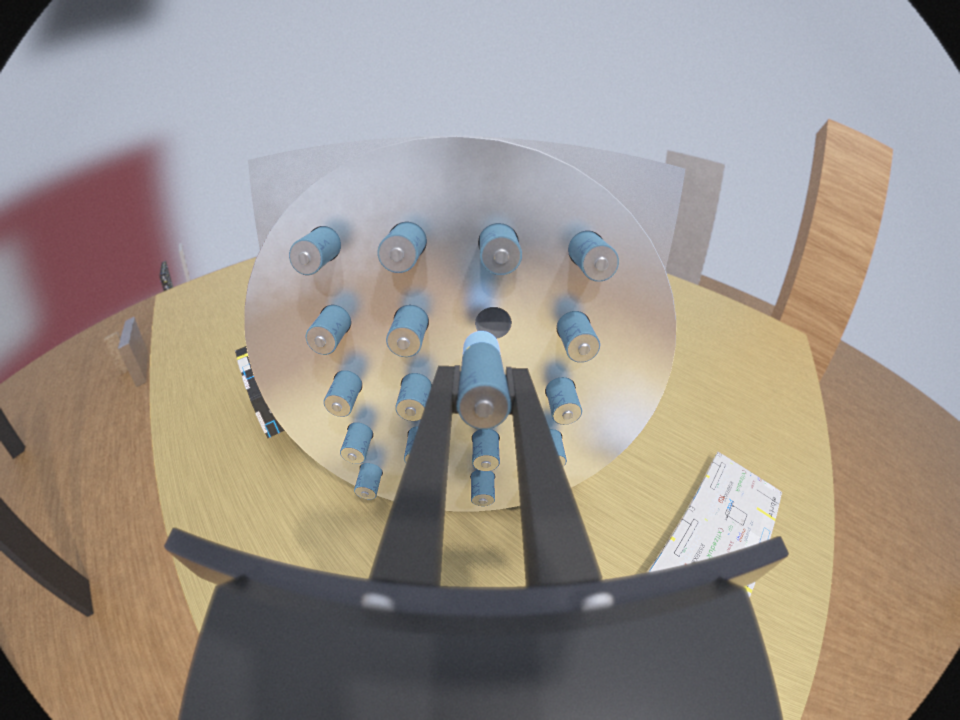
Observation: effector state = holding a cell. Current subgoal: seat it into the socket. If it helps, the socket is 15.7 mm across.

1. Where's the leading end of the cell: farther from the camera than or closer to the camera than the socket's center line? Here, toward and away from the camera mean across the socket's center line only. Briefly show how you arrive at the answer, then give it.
Tip at [481, 347], socket at [493, 323]
Gap along the axis ≈ 13.5 mm
Pushed straight in, it lands at [480, 331]
Its miss has a component of 7.5 px farther from the camera
Scale that way ≈ 2.04 px/mm
Offset = 7.5 / 2.04 = 3.7 mm
Answer: Farther
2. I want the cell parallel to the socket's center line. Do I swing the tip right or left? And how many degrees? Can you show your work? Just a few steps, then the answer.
Tip at [481, 347]
50 mm back along its center line: [484, 407]
If it were straight, that would be at [481, 441]
The difference has a component of 3.9 px right
At about 3.64 px/mm, that's 3.9 / 3.64 = 1.1 mm
Its tail end leans asin(1.1 / 50) = 1° that way, so its tip points left
Answer: 1° right
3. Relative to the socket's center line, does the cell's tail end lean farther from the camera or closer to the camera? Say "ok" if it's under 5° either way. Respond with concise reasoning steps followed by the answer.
Tip at [481, 347]
50 mm back along its center line: [484, 407]
If it were straight, that would be at [481, 441]
The difference has a component of 30.0 px closer to the camera
At about 2.57 px/mm, that's 30.0 / 2.57 = 11.7 mm
Its tail end leans asin(11.7 / 50) = 14° that way, so its tip points farther from the camera
Answer: Closer
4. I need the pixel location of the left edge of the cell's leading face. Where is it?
[463, 348]
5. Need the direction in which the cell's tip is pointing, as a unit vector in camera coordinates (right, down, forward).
[-0.01, -0.35, 0.94]
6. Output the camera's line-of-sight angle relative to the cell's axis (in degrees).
18
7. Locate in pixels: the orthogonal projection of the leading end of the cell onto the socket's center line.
[494, 339]
